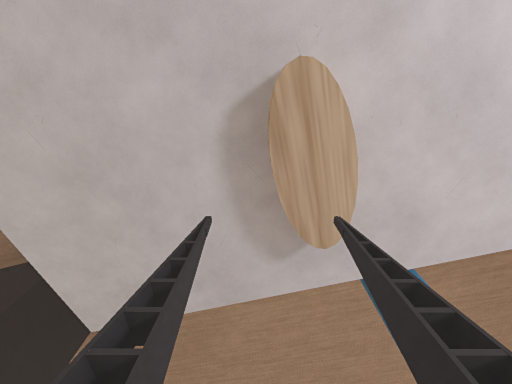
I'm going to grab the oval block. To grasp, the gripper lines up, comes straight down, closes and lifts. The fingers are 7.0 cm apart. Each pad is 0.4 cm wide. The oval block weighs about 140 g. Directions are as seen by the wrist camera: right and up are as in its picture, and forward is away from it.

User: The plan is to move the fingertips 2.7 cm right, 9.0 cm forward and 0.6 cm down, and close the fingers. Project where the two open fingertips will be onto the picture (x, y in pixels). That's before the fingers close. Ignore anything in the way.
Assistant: (257, 214) and (328, 214)

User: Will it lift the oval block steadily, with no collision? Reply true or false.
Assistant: false
